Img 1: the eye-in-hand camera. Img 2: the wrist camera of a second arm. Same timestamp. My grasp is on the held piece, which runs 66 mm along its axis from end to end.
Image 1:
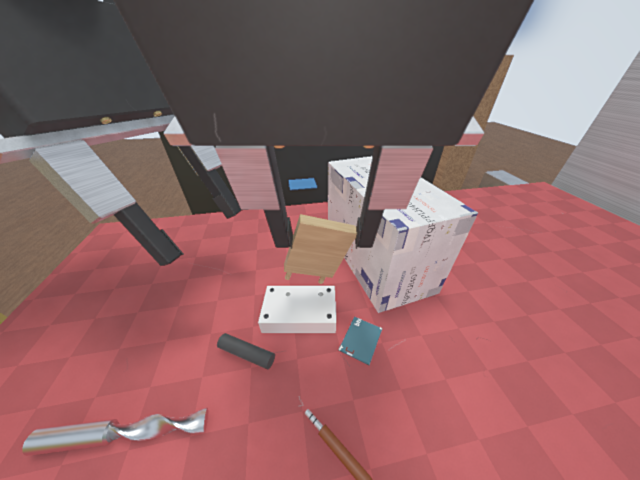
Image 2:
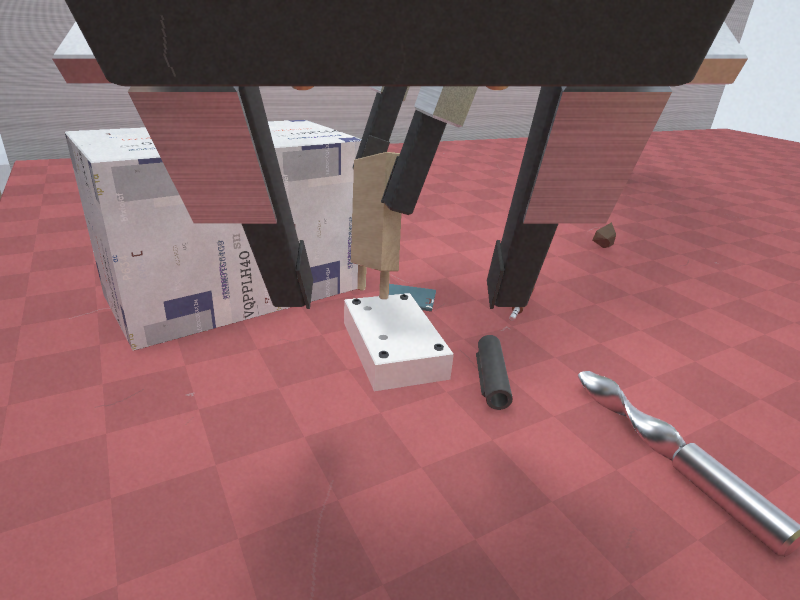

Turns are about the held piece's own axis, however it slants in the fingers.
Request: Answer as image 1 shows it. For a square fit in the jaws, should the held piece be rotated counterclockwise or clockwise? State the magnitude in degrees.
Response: 5 degrees clockwise
